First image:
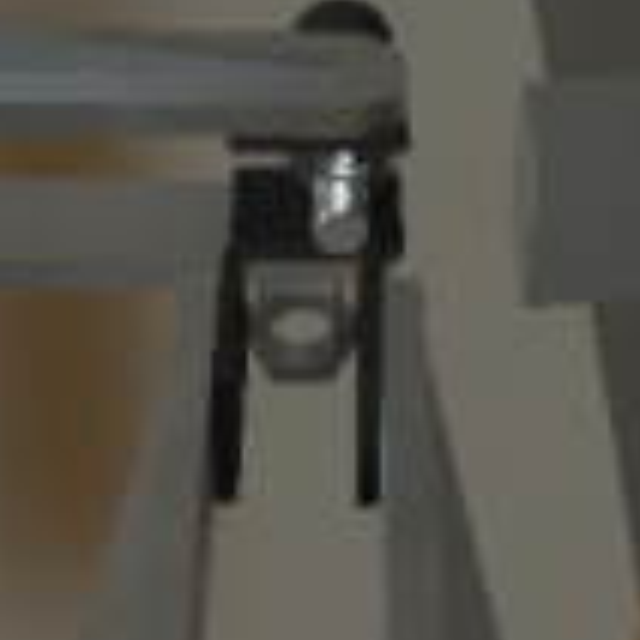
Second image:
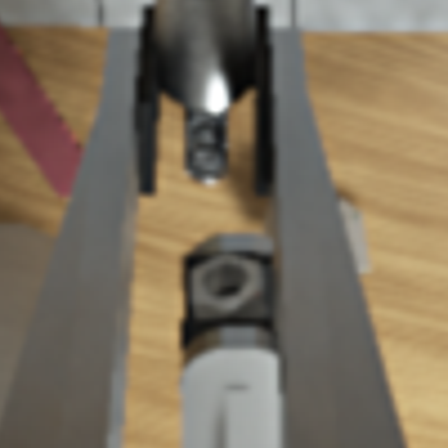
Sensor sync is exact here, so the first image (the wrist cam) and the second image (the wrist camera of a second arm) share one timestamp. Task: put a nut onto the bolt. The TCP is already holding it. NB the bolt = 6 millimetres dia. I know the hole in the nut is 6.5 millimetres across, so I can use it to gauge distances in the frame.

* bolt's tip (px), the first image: [339, 233]
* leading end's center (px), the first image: [300, 314]
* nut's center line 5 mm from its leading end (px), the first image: [302, 339]
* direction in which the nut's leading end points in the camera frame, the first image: [-0.04, -0.39, 0.92]
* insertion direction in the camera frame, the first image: [0.01, -0.53, 0.85]
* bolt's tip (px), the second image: [206, 169]
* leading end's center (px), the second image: [225, 280]
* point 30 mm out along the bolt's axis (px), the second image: [208, 323]
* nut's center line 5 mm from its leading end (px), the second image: [230, 303]
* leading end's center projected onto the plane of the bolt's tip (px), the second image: [225, 188]
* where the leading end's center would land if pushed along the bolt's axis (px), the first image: [304, 213]

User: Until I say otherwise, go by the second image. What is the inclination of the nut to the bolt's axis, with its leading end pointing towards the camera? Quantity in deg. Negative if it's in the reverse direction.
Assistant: 2.9

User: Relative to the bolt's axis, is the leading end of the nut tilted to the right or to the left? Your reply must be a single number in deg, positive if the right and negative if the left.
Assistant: -9.3

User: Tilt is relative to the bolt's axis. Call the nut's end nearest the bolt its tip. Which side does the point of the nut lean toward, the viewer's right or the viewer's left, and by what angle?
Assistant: The viewer's left, 9.3°

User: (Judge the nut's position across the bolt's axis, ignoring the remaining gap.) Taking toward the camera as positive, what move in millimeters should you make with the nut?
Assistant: -4 mm

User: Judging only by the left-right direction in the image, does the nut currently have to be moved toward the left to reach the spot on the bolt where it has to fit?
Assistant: Yes

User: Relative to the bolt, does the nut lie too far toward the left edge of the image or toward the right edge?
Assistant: It lies too far toward the right edge.
